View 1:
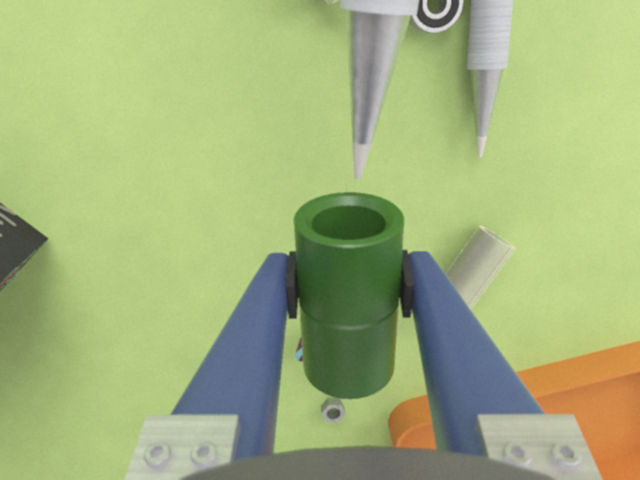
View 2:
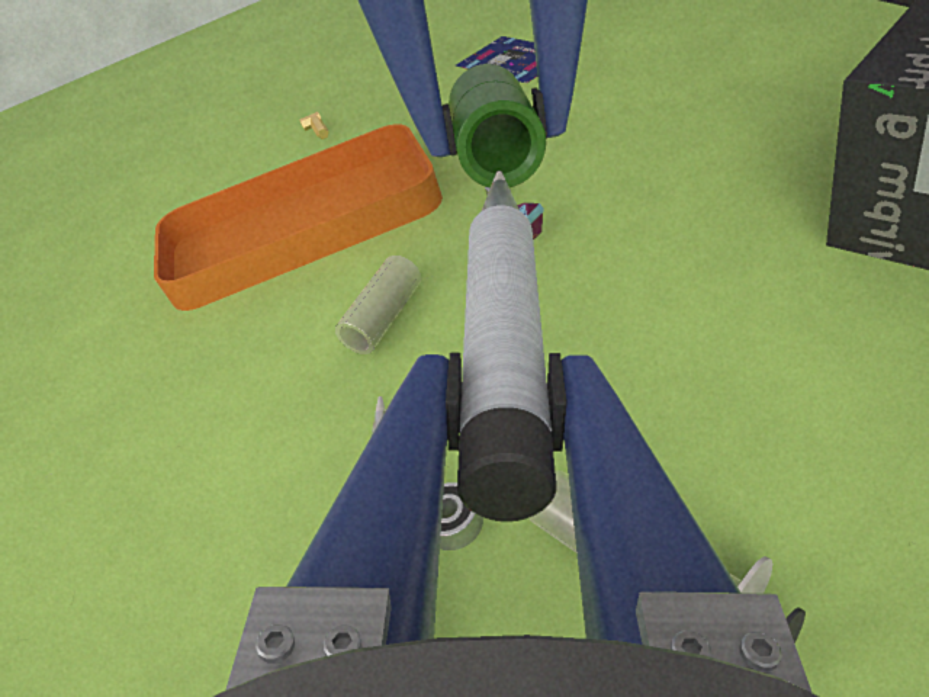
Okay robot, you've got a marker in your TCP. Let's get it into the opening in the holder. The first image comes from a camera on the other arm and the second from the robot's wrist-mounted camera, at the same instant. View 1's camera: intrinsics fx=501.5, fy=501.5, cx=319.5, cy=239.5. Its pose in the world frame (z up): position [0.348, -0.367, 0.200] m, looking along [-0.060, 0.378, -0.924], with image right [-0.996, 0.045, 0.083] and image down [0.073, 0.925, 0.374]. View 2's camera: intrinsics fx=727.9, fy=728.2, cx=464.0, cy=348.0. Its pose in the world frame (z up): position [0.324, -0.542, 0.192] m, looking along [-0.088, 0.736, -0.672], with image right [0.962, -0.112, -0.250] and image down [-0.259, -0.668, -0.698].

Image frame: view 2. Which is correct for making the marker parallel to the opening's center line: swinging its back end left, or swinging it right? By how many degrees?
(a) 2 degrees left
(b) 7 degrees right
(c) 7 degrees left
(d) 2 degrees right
b
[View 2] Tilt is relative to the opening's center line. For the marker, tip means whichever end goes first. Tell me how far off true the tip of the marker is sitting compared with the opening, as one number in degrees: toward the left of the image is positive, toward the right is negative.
-7°
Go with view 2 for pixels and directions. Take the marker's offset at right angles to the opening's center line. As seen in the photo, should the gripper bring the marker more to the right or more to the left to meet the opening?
It should bring it more to the right.
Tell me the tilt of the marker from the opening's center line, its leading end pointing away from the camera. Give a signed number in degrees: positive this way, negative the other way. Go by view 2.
-2
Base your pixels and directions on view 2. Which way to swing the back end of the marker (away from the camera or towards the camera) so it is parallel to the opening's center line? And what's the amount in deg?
Towards, 2 degrees
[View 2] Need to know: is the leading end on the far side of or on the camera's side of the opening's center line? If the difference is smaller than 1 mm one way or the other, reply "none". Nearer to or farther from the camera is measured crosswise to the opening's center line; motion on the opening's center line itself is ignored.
Far side
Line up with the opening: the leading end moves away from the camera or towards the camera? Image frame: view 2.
Towards
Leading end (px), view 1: [357, 178]
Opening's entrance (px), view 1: [348, 216]
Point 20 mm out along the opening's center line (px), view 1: [348, 145]
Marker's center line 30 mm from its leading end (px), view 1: [371, 62]
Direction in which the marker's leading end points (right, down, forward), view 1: [-0.08, 0.87, 0.48]
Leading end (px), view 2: [499, 173]
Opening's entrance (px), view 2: [501, 146]
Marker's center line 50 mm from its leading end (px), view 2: [501, 249]
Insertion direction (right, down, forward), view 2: [-0.07, -0.54, 0.84]
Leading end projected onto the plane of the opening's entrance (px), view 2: [496, 165]
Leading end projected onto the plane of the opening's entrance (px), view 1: [357, 205]
